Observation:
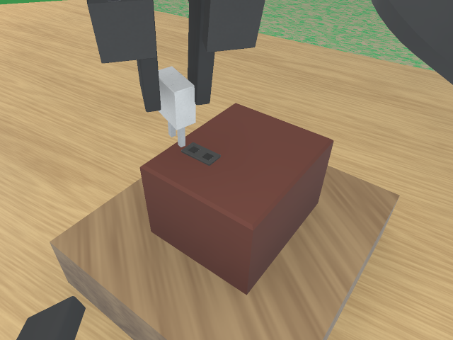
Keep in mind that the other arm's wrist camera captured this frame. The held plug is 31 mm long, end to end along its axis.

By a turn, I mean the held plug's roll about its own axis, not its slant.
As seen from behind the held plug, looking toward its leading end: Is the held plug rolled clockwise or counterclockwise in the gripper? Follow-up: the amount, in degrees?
counterclockwise, 20 degrees
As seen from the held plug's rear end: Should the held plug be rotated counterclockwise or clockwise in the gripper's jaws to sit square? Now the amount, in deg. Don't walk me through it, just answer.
clockwise, 20 degrees
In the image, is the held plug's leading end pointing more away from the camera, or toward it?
away
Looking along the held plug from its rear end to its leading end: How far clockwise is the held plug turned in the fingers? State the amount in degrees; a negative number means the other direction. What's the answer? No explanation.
-20
